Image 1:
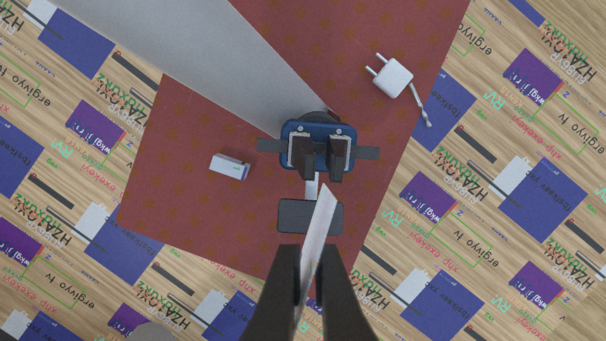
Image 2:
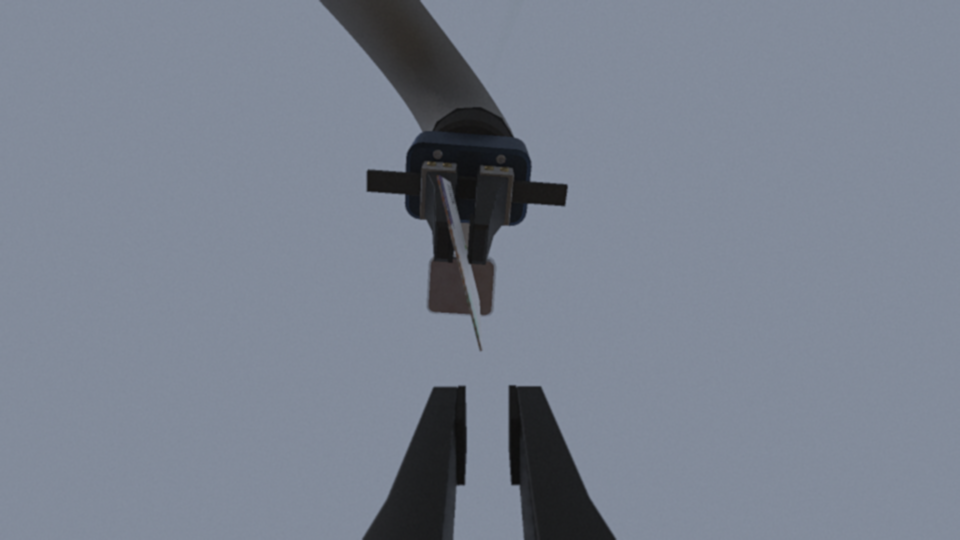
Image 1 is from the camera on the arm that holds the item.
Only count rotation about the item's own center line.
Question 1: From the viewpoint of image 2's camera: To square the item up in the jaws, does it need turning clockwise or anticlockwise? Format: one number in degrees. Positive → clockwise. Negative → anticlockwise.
18
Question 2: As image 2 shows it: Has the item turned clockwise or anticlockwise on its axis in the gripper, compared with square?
anticlockwise
